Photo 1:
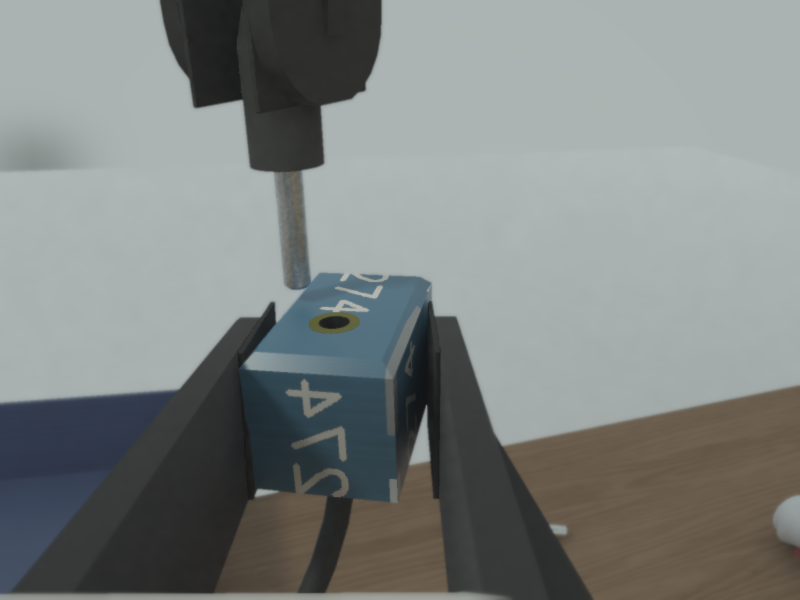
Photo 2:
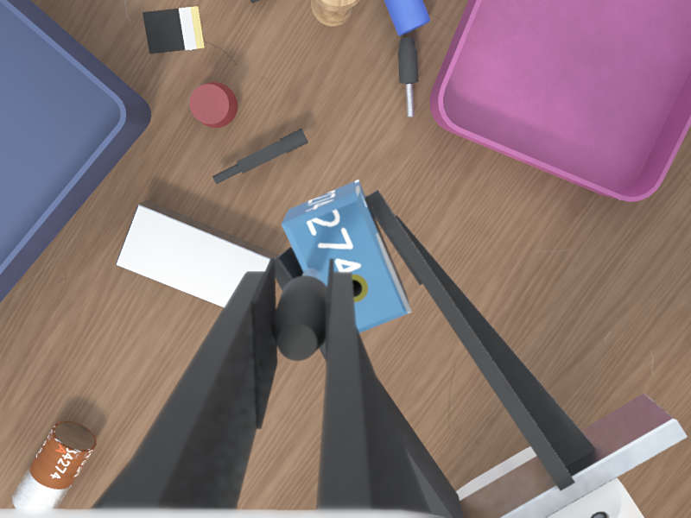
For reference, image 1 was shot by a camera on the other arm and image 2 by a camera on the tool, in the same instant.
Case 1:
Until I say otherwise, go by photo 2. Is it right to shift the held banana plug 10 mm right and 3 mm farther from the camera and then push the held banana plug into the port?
Yes. It's already straight, so go ahead.
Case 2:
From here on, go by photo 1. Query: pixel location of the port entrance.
(334, 322)
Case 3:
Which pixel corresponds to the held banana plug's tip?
(297, 286)
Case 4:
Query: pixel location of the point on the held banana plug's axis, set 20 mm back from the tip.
(286, 149)
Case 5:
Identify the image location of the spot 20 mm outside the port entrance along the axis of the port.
(323, 178)
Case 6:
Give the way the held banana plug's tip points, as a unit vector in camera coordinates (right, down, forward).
[0.03, 0.92, 0.38]
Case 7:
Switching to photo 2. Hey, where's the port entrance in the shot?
(353, 288)
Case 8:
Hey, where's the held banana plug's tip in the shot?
(311, 275)
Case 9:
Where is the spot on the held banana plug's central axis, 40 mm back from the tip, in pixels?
(297, 340)
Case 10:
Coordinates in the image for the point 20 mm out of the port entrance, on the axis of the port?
(354, 318)
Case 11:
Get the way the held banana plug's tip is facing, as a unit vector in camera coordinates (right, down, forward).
[0.01, -0.25, 0.97]
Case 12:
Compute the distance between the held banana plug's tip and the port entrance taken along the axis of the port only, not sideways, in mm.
2 mm
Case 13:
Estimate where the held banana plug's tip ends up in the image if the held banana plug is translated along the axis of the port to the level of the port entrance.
(311, 273)
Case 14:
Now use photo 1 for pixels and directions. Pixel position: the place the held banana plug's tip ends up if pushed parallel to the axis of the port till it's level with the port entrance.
(299, 299)
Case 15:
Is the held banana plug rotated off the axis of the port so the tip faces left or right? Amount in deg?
0°
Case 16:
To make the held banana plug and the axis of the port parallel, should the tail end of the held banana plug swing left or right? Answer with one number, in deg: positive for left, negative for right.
0
